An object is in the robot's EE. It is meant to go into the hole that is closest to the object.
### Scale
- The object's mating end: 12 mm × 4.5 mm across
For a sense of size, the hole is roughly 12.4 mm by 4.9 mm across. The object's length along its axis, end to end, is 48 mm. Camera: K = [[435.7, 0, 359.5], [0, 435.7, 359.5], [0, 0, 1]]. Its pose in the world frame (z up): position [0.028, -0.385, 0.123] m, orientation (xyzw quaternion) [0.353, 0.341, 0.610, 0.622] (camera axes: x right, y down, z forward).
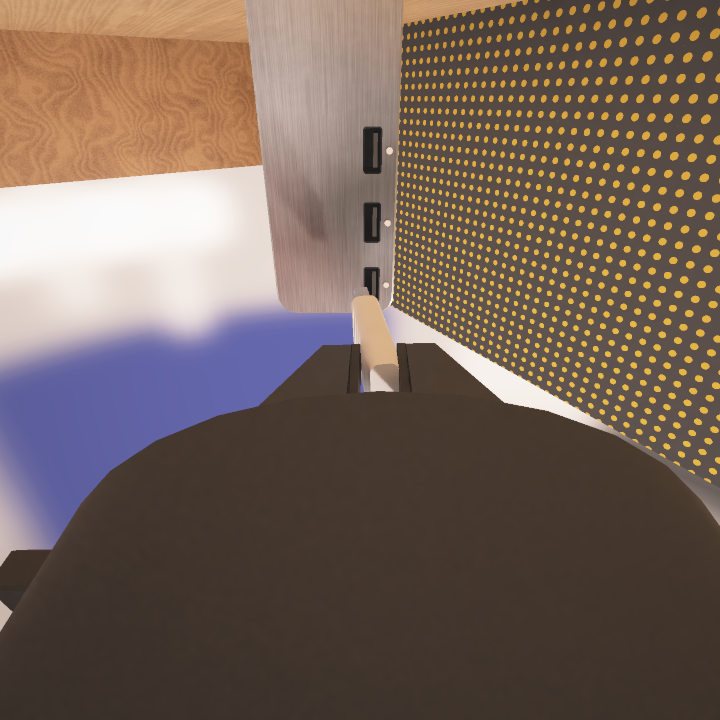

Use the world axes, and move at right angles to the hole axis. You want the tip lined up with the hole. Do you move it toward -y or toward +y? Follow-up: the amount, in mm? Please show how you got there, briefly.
Move to the right ≈ 3.5 mm, along [0.00, 1.00, 0.03]
Move further from the camera ≈ 1.1 mm, along [0.00, -0.03, 1.00]
y: 3.5 × 1.0 + 1.1 × -0.03 = 3.5 mm
=> 3.5 mm +y

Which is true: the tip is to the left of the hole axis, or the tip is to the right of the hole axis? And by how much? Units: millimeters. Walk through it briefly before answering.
Tip at (360, 304), hole at (371, 284)
Gap along the axis ≈ 20.3 mm
Pushed straight in, it lands at (361, 281)
Its miss has a component of 9.7 px to the left
Scale that way ≈ 2.77 px/mm
Offset = 9.7 / 2.77 = 3.5 mm
=> 3.5 mm left

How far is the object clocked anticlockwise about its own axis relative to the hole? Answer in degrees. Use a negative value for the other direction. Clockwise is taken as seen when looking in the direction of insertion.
2

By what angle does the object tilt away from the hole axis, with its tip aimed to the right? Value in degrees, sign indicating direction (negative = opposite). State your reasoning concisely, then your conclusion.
Tip at (360, 304)
30 mm back along its center line: (373, 351)
If it were straight, that would be at (358, 351)
The difference has a component of 15.7 px to the right
At about 3.82 px/mm, that's 15.7 / 3.82 = 4.1 mm
Its back end leans asin(4.1 / 30) = 8° that way, so its tip points to the left
=> -8

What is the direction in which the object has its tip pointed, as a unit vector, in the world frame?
[0.99, -0.14, 0.00]

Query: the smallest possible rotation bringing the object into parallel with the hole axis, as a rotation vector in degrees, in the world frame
[0, 0, 8]

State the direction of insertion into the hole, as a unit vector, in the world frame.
[1.00, 0.00, 0.00]
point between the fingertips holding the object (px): (378, 354)
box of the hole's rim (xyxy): [364, 268, 378, 300]
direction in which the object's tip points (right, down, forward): [-0.11, -0.51, 0.85]
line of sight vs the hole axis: 21 degrees
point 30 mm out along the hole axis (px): (371, 321)
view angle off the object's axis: 25 degrees
